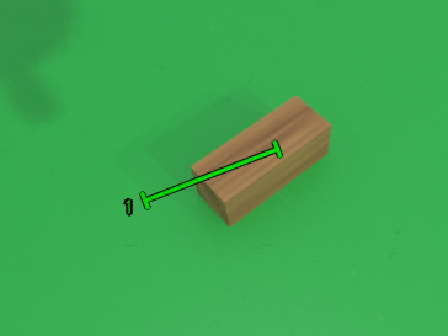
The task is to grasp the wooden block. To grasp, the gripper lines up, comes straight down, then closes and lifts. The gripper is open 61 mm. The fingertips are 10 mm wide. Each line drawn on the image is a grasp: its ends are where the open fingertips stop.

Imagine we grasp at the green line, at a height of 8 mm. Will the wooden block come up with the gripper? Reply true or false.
false
